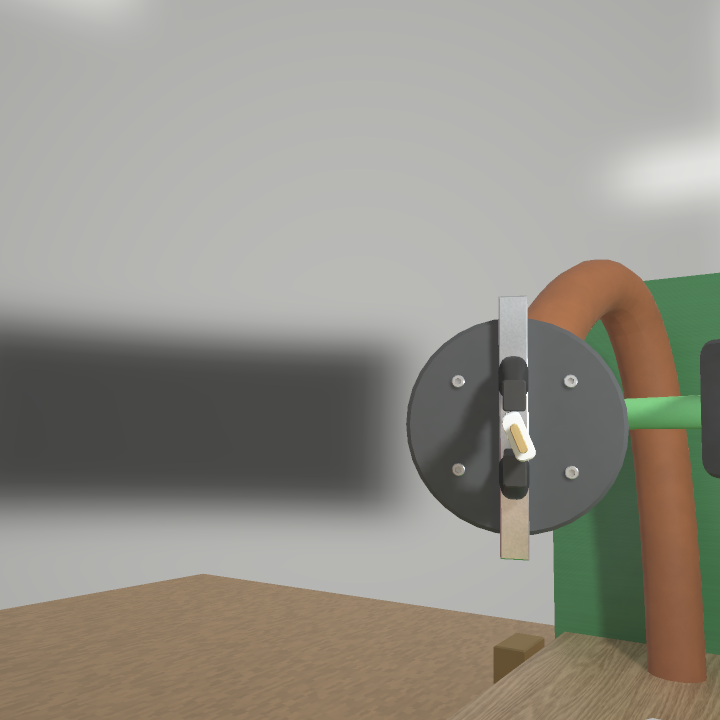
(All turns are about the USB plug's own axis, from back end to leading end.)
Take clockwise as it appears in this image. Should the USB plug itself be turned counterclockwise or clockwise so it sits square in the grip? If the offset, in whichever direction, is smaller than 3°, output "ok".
clockwise
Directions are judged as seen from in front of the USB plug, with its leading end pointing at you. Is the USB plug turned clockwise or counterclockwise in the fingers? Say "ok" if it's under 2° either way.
counterclockwise
